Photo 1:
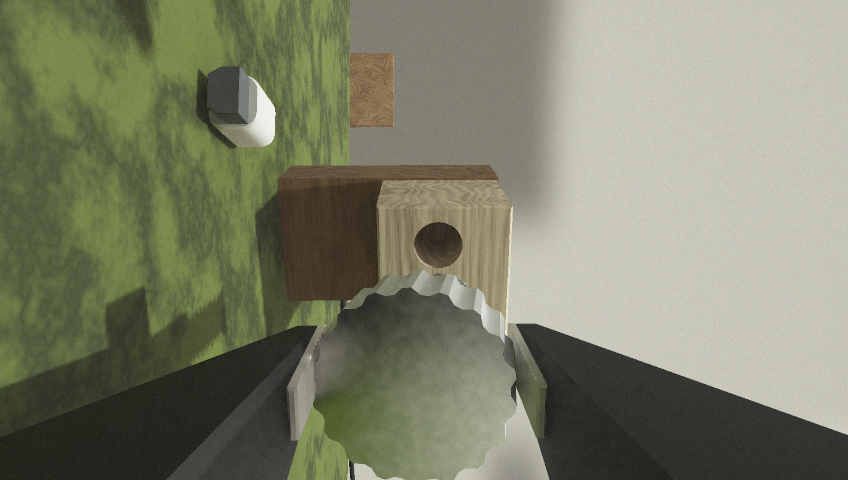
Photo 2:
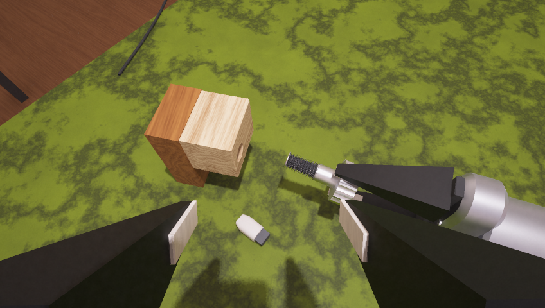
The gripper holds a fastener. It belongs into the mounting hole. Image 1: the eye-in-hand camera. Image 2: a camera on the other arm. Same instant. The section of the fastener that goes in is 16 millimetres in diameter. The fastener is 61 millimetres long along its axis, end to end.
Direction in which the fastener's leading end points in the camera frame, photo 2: [-0.92, -0.38, 0.07]
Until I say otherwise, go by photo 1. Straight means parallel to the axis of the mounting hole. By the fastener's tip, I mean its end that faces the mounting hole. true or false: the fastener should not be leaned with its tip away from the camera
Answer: true
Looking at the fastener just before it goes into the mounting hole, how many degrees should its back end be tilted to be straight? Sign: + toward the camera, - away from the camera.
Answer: -9°
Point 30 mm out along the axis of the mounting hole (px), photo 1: (442, 276)
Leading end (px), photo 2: (286, 159)
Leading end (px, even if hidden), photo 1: (444, 298)
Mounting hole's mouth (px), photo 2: (240, 152)
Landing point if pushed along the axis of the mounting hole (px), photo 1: (438, 251)
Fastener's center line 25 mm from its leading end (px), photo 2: (313, 170)
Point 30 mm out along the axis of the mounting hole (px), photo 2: (273, 159)
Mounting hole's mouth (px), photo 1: (438, 245)
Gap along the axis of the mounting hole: 41.8 mm
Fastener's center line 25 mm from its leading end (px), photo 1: (434, 326)
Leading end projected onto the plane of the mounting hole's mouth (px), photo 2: (240, 150)
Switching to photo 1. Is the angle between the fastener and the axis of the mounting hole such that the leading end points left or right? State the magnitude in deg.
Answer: Right, 7 degrees
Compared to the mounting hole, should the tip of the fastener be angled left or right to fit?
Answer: Left.
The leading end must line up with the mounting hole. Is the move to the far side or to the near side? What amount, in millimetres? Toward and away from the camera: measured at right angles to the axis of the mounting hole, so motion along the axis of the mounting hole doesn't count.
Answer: Near side, 2.1 mm
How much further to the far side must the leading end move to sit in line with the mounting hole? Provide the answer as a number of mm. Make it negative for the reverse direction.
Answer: -2.1
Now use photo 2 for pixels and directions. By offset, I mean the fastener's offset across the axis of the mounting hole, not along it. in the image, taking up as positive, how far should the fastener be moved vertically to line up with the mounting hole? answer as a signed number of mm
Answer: -1.9 mm
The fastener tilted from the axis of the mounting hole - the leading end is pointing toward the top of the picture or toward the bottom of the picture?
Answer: Up
